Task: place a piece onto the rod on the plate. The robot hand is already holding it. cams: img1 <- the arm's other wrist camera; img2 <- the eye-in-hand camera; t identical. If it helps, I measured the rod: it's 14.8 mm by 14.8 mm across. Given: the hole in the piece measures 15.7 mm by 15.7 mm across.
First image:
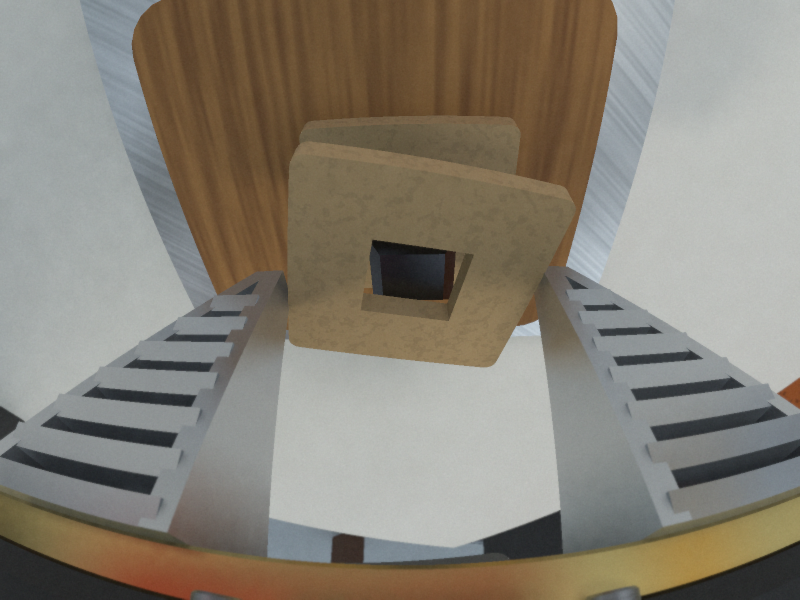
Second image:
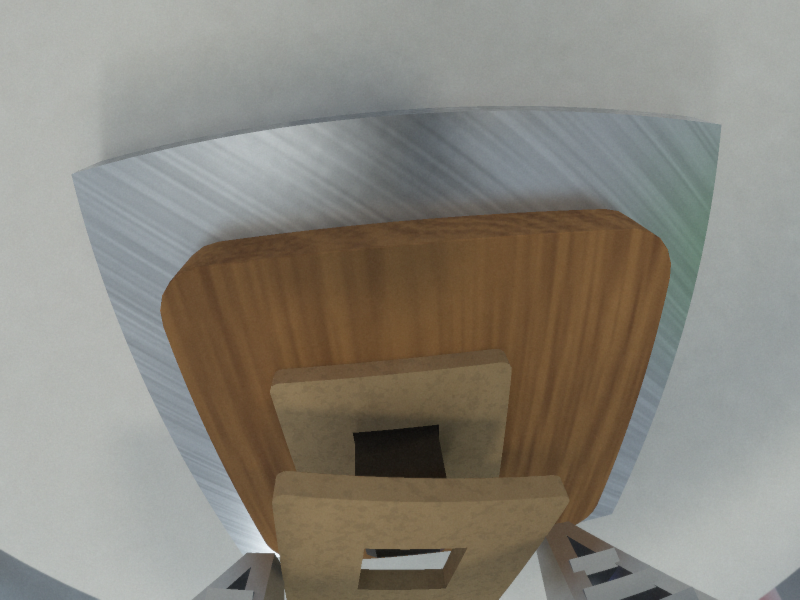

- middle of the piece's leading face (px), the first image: (413, 266)
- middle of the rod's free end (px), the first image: (412, 278)
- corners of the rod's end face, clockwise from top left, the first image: (379, 255), (445, 254), (442, 299), (383, 300)
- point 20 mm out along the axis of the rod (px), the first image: (414, 374)
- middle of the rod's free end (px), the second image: (406, 540)
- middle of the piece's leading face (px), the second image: (406, 549)
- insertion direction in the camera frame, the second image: [-0.07, -0.48, 0.88]
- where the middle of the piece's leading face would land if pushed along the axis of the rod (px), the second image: (406, 549)
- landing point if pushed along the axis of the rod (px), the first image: (413, 265)
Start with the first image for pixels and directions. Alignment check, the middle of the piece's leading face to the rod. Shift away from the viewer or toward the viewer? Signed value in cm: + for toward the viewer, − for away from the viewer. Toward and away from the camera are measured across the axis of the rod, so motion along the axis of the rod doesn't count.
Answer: -0.29
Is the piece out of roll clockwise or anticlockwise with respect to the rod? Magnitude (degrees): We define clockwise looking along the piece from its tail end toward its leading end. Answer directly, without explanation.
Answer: 12° clockwise
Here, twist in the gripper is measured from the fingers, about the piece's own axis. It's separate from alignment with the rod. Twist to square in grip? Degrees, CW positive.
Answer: -12°
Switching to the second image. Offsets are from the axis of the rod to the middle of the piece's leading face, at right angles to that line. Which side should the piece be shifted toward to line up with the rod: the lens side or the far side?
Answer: the lens side
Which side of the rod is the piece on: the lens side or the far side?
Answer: the far side
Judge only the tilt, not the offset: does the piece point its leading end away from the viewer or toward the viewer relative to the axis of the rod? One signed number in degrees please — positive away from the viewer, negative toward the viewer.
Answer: 0
